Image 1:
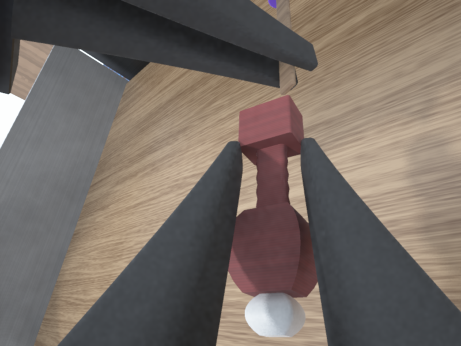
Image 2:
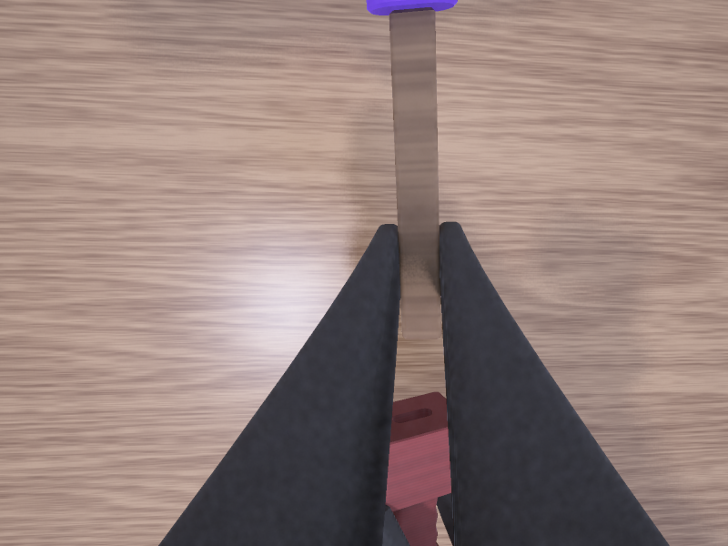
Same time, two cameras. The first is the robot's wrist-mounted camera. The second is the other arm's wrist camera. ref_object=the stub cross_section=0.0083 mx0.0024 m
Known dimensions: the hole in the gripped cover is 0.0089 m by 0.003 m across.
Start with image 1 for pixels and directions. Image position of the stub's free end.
[288, 89]
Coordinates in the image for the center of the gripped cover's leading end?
[270, 113]
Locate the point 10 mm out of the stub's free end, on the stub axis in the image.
[289, 109]
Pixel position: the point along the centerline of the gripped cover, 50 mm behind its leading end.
[273, 249]
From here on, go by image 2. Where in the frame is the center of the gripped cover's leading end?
[412, 415]
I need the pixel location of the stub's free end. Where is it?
[421, 338]
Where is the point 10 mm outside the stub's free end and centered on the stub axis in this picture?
[423, 380]
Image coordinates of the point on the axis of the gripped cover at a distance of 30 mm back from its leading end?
[414, 533]
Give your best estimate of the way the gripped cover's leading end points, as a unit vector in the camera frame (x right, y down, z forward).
[-0.04, -0.96, -0.29]
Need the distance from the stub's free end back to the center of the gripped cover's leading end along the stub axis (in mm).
14.2 mm
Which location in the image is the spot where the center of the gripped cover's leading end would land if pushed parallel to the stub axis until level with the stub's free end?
[410, 352]
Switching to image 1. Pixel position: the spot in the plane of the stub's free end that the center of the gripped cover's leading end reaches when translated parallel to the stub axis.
[270, 85]
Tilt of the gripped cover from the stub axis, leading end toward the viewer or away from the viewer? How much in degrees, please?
toward, 1.4°
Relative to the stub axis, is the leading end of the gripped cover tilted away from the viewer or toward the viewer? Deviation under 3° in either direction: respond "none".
none
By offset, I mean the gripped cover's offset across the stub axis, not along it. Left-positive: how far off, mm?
6.8 mm
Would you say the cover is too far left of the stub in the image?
Yes
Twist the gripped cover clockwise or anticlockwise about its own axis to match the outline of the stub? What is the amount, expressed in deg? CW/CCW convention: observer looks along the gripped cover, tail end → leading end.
anticlockwise, 28.4°
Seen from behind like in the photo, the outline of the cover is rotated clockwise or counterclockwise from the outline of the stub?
clockwise
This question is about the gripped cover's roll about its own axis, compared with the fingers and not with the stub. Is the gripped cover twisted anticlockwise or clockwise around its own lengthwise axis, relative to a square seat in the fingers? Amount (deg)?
anticlockwise, 22.6°
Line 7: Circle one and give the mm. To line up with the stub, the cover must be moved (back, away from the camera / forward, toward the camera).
Back, away from the camera, 2.9 mm
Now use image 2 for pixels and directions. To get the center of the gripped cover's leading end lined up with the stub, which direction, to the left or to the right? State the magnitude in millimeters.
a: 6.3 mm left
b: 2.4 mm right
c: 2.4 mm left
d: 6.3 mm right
b
